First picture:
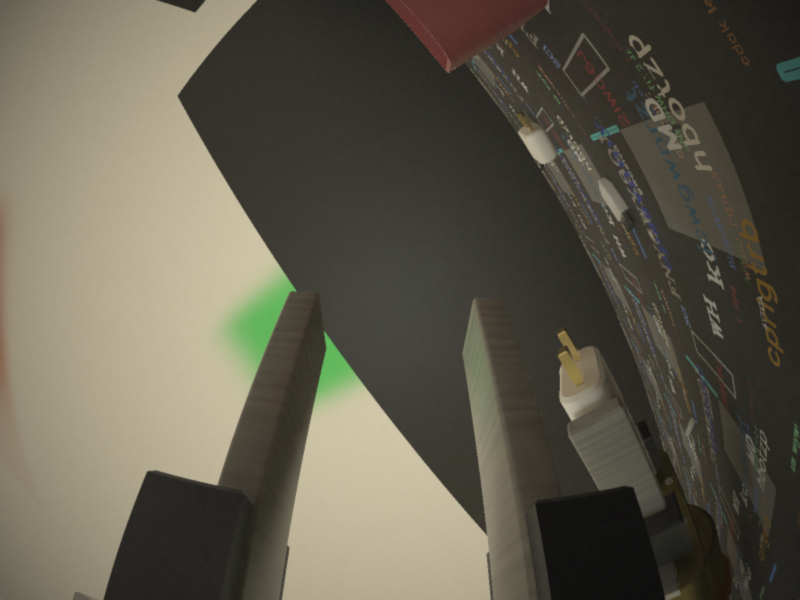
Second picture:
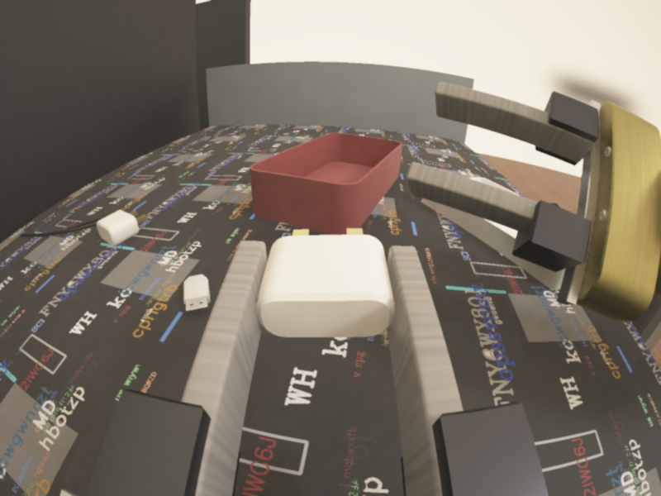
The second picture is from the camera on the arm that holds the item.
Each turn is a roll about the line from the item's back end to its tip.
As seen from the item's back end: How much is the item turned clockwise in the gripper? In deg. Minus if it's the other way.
-4
